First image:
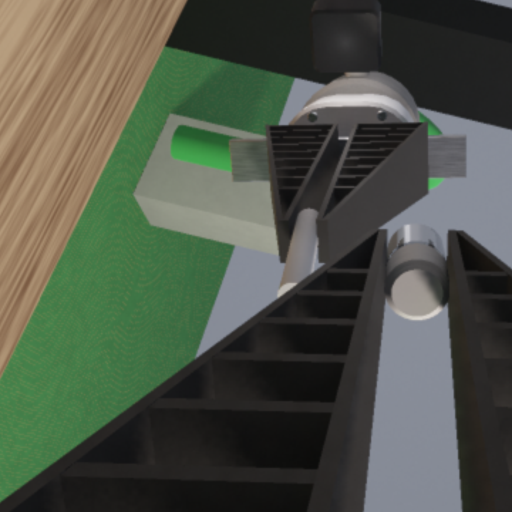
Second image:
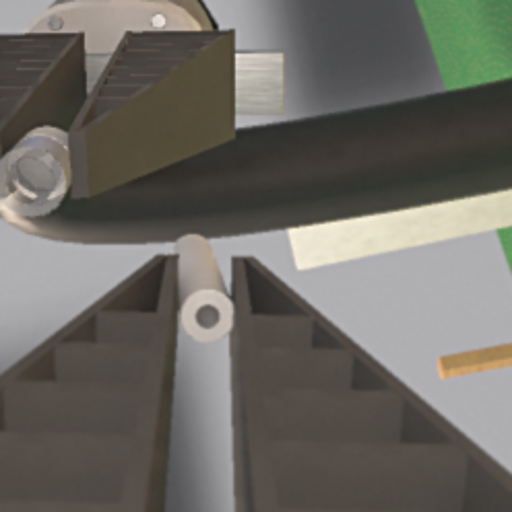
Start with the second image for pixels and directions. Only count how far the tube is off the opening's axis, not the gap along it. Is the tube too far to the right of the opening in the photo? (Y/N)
Y
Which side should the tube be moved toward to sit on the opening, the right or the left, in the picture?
left
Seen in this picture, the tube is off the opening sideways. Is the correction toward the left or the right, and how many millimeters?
Toward the left, 34 mm
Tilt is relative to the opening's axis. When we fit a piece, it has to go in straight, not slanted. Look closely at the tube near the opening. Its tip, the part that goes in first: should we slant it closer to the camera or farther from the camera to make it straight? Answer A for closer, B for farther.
A
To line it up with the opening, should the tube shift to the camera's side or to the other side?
the camera's side
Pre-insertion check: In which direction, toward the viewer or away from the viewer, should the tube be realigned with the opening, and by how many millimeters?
Toward the viewer, 2 mm
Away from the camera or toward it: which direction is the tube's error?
Away from the camera.
